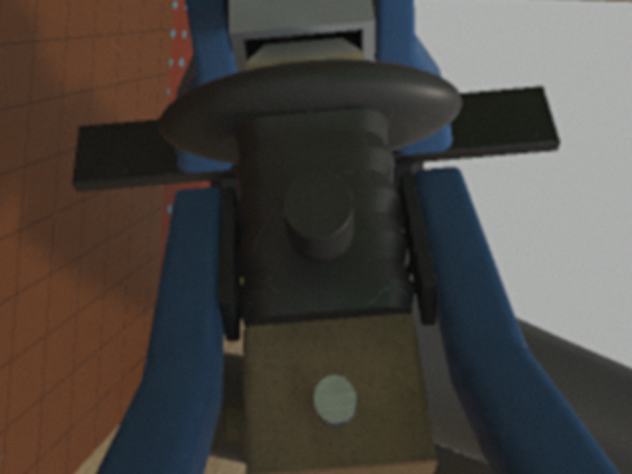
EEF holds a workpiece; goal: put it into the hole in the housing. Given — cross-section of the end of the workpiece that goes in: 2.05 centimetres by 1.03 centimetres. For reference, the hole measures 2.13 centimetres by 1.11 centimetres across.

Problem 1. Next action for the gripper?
It's lined up and straight, so slide it straight in.
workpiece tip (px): [304, 52]
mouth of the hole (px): [304, 52]
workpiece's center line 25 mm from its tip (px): [316, 184]
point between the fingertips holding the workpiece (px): [319, 198]
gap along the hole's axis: 0 mm
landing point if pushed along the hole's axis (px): [304, 52]
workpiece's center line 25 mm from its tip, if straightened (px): [316, 184]
